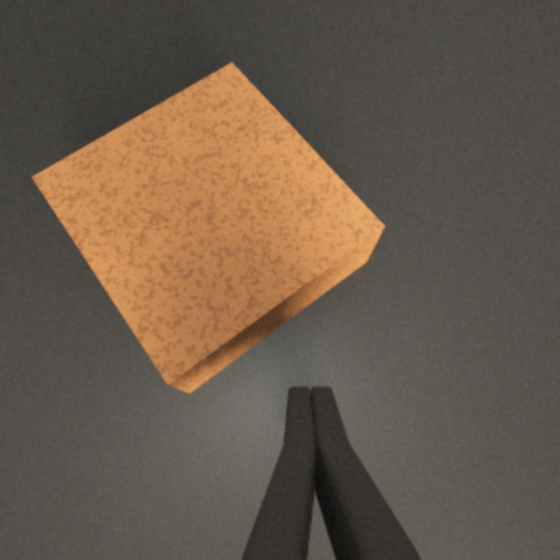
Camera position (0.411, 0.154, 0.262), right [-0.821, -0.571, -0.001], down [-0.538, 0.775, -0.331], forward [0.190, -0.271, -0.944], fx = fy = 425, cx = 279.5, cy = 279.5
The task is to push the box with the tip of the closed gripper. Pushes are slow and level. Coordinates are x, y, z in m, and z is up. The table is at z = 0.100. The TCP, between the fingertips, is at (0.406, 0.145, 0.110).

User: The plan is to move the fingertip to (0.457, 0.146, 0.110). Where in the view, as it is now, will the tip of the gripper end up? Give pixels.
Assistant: (190, 331)

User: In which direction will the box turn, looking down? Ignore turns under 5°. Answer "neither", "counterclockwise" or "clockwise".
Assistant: clockwise
